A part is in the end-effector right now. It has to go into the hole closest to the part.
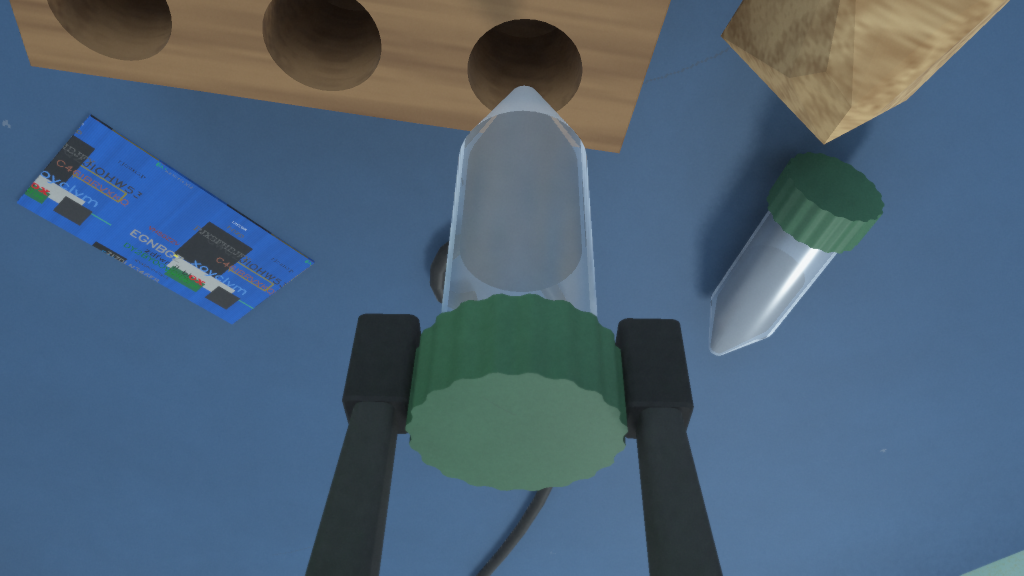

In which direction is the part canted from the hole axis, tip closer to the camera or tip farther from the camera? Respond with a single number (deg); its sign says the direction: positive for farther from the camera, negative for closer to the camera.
0

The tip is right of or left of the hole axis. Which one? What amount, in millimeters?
0 mm

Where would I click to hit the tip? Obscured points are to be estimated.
(524, 98)

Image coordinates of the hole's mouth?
(524, 72)

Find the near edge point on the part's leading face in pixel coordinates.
(524, 85)

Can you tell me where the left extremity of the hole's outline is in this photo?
(467, 71)

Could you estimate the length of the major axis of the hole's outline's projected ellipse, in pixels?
115 px

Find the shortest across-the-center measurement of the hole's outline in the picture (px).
100 px

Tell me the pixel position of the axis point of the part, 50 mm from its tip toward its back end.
(520, 269)

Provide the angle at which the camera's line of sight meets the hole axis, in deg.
32°

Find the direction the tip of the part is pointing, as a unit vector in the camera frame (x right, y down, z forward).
[0.03, -0.74, 0.68]

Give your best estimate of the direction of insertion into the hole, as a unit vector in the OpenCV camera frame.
[0.03, -0.74, 0.68]

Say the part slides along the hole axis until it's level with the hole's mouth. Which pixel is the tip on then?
(524, 71)

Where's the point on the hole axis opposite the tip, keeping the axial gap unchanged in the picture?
(524, 99)

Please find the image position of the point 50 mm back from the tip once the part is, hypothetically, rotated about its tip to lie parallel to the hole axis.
(521, 269)
